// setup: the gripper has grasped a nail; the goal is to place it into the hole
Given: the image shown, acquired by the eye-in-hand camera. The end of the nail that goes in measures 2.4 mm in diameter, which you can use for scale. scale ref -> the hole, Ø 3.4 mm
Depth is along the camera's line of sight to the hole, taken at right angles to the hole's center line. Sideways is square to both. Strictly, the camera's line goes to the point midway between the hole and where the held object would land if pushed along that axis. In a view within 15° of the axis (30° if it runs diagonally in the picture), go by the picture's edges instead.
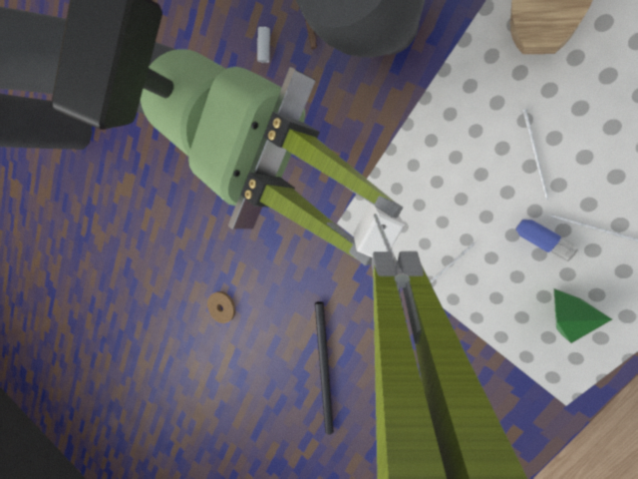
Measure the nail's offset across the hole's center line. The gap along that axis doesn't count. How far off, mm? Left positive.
1.7 mm
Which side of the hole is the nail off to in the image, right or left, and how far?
Left, 1.7 mm
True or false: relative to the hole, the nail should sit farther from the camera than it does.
True
